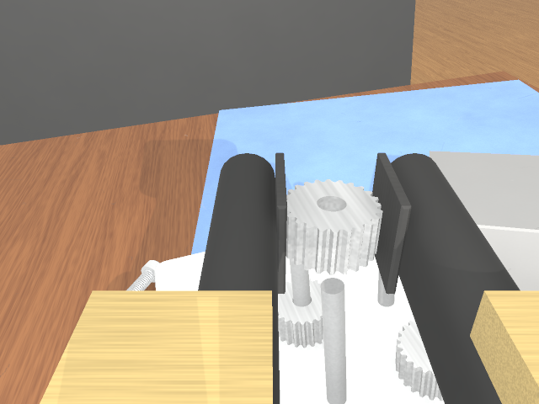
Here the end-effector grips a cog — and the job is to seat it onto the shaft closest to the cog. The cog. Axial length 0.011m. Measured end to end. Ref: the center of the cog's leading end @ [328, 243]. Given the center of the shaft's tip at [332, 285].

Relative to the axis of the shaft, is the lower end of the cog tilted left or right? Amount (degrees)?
Left, 5.6°

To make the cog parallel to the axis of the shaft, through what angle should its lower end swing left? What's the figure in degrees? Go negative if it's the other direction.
-5.6
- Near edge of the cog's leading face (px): [329, 271]
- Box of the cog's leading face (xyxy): [286, 220, 371, 271]
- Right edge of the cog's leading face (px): [371, 246]
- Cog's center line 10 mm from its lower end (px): [331, 207]
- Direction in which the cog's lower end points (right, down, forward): [0.00, 0.85, 0.53]
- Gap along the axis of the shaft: 12.9 mm
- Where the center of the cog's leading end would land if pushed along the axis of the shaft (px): [330, 285]
